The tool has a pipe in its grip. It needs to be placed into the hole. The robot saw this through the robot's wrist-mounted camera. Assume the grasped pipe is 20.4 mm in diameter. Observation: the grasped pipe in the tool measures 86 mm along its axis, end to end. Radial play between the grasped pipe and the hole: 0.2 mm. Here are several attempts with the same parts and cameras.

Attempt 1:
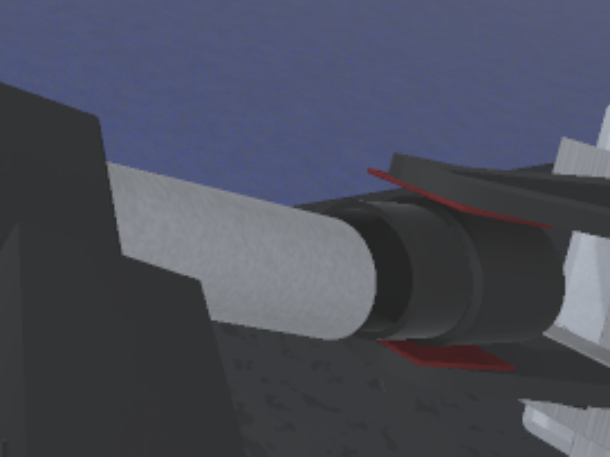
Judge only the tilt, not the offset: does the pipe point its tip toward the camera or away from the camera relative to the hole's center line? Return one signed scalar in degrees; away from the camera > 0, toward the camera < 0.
-2

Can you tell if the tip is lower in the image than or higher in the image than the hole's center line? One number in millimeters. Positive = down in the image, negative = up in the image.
1.4

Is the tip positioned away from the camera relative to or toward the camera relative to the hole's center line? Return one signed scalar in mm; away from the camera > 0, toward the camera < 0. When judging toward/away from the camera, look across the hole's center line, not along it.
1.4

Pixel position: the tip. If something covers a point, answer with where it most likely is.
(326, 276)

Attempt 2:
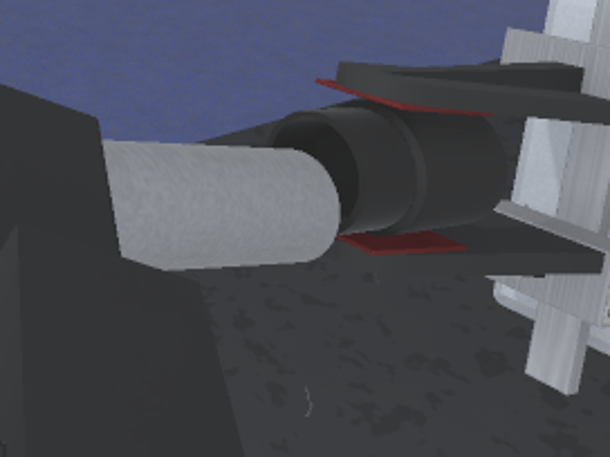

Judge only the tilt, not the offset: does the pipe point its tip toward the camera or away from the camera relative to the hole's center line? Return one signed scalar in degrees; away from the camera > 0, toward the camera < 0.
5

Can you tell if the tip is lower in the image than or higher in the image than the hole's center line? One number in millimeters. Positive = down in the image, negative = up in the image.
5.4

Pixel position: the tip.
(291, 204)

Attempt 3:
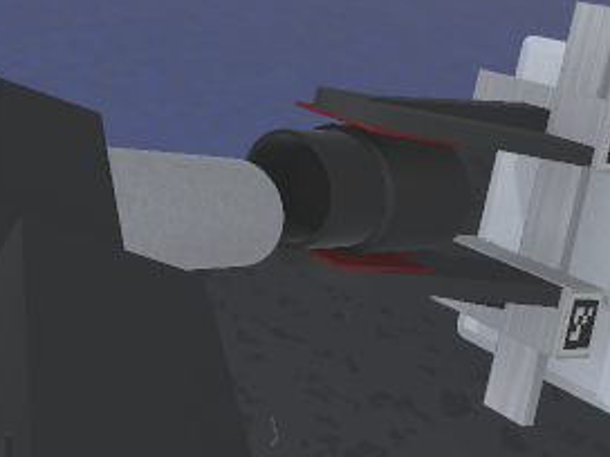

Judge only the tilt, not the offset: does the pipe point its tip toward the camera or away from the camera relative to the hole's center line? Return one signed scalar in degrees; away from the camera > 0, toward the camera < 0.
14

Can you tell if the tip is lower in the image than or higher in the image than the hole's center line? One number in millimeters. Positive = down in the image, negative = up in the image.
4.3

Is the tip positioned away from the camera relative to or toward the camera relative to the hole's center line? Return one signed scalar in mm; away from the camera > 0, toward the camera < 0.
3.5

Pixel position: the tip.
(234, 211)

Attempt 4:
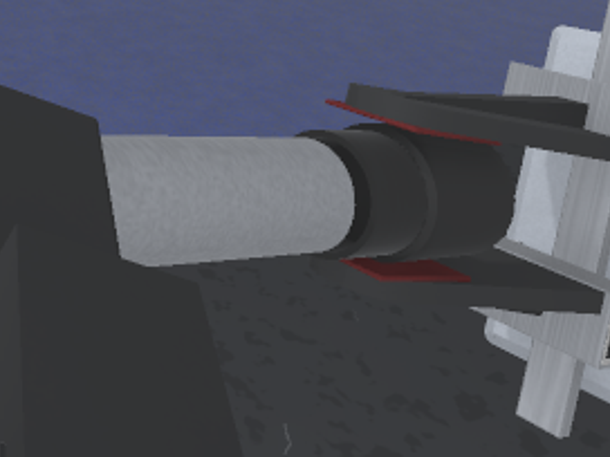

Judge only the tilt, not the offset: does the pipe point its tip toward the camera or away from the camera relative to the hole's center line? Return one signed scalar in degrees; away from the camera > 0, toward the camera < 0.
0

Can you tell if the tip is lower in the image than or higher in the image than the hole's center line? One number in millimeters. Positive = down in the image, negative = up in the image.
0.0

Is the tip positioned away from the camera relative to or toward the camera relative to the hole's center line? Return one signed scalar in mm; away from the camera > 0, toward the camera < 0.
0.0

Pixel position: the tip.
(306, 194)

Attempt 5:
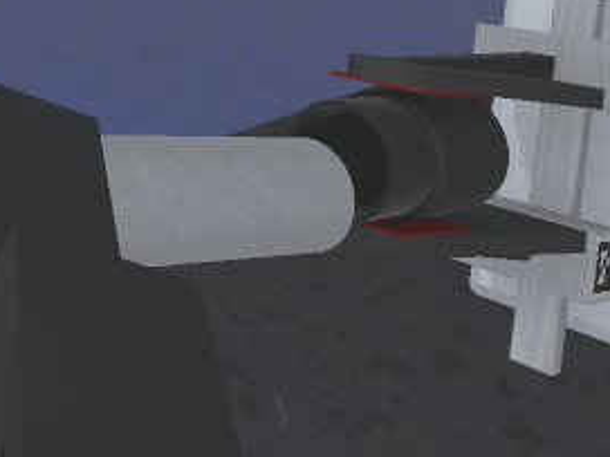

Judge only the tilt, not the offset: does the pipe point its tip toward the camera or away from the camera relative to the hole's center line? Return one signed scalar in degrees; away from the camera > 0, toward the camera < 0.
-4

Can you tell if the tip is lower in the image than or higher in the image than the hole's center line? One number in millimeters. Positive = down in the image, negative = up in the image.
5.1

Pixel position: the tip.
(306, 194)

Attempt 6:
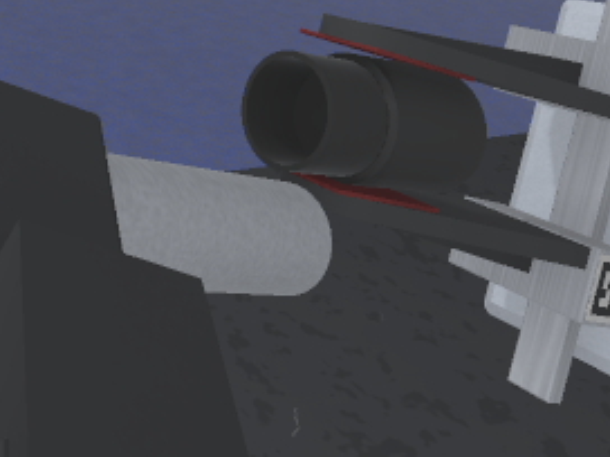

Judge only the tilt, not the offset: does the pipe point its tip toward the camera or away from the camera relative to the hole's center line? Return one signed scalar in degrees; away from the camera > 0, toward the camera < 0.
8

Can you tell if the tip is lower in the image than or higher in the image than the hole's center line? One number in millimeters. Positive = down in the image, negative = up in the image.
23.8

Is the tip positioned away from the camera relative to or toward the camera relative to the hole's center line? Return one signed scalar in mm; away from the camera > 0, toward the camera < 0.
-1.2

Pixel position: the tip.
(282, 237)
